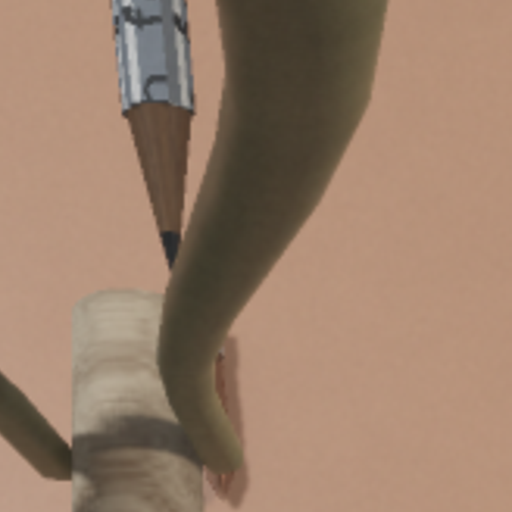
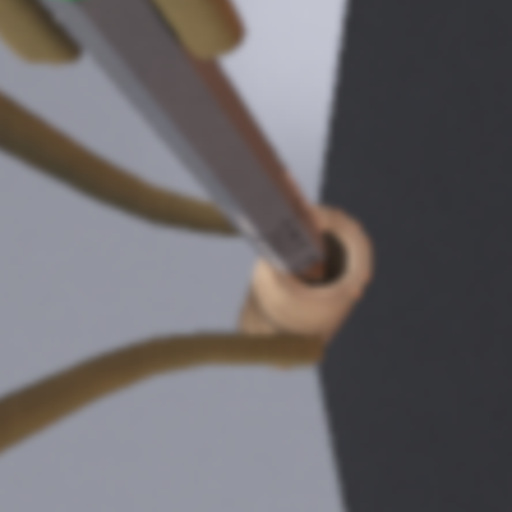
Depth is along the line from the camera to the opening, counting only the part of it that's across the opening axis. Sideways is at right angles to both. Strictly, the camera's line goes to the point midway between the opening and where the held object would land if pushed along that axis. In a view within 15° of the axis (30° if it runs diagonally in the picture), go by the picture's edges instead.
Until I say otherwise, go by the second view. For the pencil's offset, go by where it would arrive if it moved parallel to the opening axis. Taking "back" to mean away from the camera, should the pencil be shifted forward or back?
back
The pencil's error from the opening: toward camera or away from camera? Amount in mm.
Toward camera, 5.0 mm.
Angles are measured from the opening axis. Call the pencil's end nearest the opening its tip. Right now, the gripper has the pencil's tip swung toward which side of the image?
Right
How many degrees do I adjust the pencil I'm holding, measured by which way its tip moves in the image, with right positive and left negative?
-17°
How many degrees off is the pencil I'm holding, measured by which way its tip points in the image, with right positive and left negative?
17°
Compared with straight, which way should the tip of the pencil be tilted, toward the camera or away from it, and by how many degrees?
Toward the camera, 9°
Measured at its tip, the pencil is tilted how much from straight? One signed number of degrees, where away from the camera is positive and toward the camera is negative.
+9°
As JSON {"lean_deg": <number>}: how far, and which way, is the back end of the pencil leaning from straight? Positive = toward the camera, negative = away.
{"lean_deg": 9}
